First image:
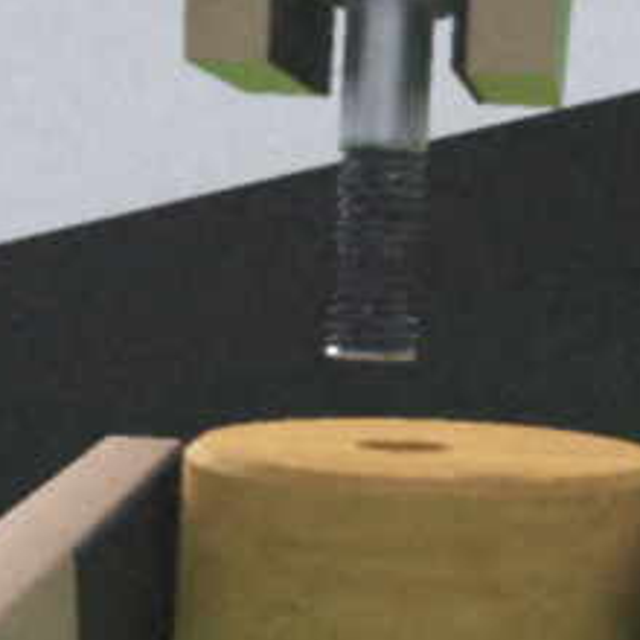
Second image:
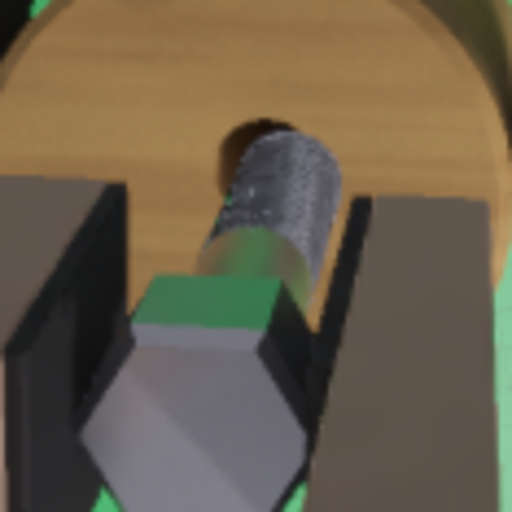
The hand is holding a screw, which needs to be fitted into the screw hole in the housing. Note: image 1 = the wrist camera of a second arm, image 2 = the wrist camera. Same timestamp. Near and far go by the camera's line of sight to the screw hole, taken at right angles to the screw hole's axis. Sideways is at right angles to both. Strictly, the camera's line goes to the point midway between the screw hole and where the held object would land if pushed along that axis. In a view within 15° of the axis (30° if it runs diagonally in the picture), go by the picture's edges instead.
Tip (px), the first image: (371, 357)
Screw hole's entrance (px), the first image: (403, 446)
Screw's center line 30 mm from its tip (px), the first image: (386, 83)
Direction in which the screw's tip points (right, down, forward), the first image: [-0.05, 1.00, -0.01]
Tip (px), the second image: (291, 179)
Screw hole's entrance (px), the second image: (267, 170)
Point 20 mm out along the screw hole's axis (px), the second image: (234, 252)
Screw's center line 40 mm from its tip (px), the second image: (216, 384)
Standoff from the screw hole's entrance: 9.8 mm
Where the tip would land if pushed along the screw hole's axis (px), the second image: (304, 143)
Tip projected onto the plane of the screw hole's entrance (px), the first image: (366, 447)
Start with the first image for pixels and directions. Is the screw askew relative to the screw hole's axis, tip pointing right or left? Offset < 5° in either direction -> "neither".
neither
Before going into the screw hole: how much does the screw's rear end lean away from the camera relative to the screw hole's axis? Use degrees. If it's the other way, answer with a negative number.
0
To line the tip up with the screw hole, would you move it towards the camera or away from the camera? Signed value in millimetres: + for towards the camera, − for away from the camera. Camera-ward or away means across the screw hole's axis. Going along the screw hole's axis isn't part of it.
-2.3
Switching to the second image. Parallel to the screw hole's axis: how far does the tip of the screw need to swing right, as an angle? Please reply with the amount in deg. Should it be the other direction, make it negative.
0
